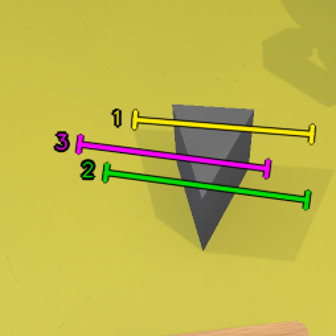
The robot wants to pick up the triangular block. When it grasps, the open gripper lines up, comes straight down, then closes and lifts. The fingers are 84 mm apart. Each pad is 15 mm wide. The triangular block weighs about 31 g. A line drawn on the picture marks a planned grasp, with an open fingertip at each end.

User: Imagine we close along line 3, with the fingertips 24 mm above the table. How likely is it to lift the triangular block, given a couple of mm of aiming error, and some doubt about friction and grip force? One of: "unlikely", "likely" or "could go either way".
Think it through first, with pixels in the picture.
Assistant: Open fingertips: (79, 144) and (267, 168)
Way in: clear.
The fingers overlap it by 17 mm from their tips.
Width at the pads: 31 mm
Once gripped, the pads press on it about 20° from head-on.
Weight: about 31 g
Center of mass: (209, 165), 1 mm horizontally from the middle of where it's gripped
The pads can hold that.
Answer: likely
